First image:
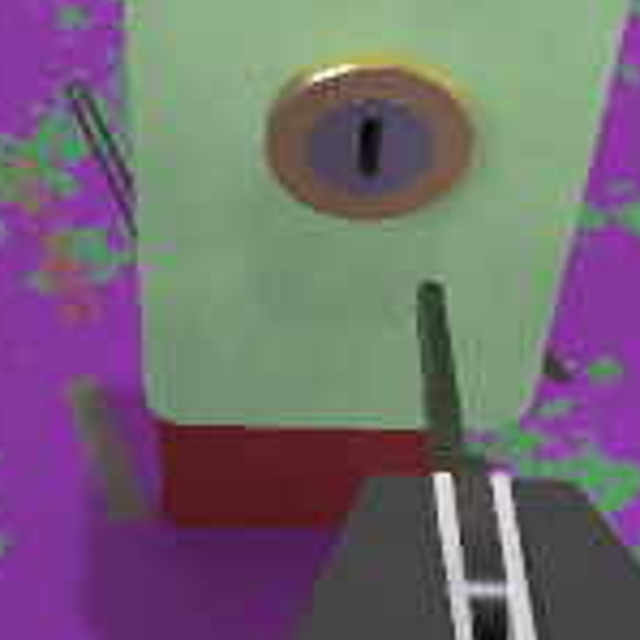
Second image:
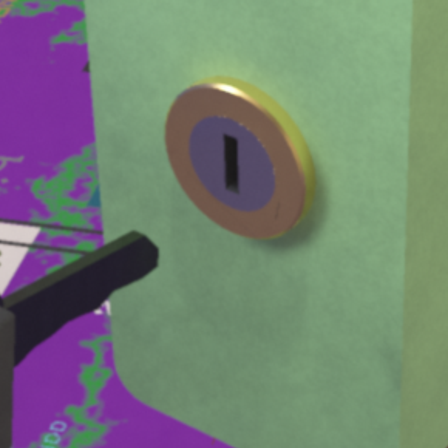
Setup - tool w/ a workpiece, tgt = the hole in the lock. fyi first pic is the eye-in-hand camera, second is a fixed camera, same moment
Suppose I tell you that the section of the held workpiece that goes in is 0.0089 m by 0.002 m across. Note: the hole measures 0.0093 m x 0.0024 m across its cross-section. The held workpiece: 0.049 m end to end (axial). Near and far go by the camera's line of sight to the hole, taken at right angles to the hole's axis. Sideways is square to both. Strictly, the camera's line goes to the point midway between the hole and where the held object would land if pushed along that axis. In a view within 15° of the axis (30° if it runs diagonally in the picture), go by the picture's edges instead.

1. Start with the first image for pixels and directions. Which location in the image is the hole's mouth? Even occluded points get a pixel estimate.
(370, 148)

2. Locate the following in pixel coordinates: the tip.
(425, 298)

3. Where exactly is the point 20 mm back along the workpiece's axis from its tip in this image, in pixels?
(443, 434)

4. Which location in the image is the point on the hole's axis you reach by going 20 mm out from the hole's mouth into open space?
(379, 275)

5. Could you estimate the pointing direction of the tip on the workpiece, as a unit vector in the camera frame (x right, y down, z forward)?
[0.02, -0.57, 0.82]

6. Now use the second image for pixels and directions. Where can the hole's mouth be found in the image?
(231, 164)

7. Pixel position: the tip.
(152, 255)

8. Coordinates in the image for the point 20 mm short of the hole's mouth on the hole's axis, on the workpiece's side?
(141, 233)

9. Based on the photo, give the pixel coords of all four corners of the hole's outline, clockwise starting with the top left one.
(223, 133), (237, 138), (239, 194), (225, 189)

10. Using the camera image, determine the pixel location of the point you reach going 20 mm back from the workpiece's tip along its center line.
(47, 312)

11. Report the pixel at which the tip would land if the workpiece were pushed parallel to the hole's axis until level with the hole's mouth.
(258, 172)

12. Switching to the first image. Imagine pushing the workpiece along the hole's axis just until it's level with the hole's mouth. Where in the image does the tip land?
(410, 147)

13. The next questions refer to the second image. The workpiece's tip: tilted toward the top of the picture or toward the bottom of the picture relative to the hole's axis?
down

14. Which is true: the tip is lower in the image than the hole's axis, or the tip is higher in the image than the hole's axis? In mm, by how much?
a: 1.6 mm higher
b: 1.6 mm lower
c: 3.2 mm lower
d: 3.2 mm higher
c

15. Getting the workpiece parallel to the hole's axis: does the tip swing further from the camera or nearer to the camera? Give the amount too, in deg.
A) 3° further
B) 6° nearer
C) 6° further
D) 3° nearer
B

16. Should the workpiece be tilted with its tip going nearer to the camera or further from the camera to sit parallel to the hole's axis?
nearer

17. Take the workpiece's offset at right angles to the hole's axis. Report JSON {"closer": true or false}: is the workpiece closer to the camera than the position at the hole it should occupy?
{"closer": true}

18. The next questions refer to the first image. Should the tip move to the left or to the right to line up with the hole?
left

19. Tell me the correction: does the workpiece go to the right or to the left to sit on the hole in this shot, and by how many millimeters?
To the left, 4.5 millimeters
